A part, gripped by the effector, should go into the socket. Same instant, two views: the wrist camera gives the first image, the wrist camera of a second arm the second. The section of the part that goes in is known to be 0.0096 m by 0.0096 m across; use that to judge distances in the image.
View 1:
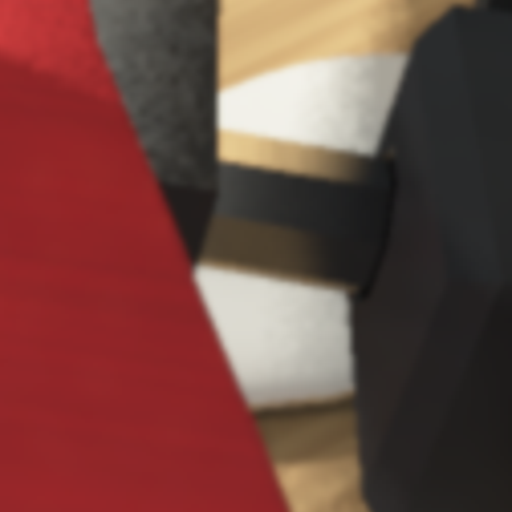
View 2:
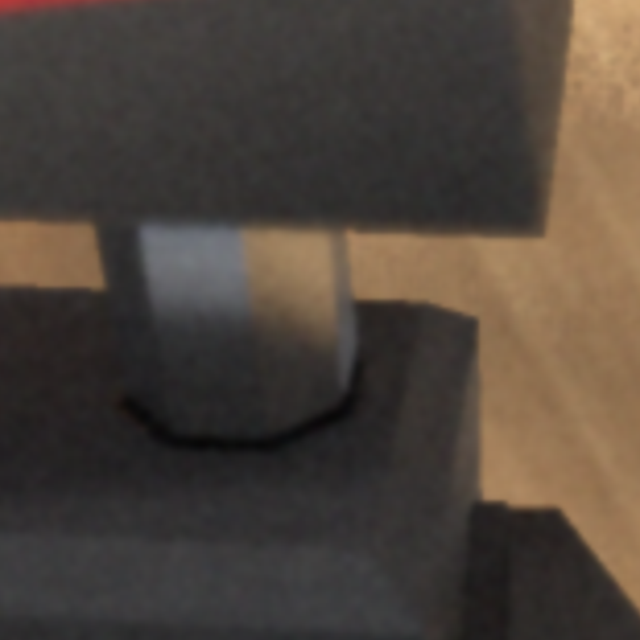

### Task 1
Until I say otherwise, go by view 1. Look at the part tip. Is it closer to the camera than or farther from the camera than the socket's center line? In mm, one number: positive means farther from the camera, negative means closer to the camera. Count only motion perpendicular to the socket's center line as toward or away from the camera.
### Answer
0.0
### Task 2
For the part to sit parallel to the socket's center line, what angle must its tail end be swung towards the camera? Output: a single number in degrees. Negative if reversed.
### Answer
-0.2
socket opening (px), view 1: (373,227)
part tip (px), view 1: (371,226)
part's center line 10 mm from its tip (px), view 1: (231,201)
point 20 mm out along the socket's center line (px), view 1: (94,176)
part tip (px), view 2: (242,375)
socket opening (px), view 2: (243,378)
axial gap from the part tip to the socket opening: 0.2 mm
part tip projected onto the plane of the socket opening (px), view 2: (243,378)
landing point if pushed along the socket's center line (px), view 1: (373,227)
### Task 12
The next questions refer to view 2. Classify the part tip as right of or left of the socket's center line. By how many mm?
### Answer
0.0 mm
